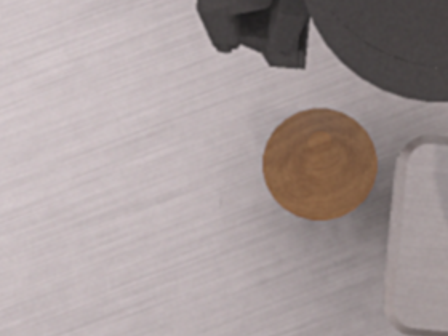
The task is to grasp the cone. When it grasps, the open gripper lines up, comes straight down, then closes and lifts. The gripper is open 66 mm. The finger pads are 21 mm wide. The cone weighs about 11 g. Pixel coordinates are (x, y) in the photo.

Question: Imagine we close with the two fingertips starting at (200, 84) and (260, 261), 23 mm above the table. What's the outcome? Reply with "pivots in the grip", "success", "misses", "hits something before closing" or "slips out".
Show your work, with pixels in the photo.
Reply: Way in: clear.
Between the pads: nothing. They close 13 mm to the side of it.
Answer: misses
